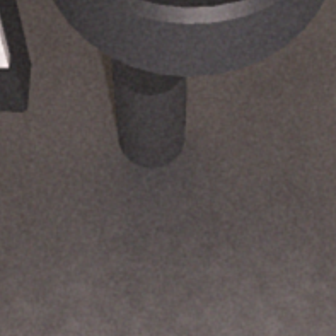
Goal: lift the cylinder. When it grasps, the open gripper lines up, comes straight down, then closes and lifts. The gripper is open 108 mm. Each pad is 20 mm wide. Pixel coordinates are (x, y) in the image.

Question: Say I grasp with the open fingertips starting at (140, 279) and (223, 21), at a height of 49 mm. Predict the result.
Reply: A finger catches its edge, and pushes it aside.
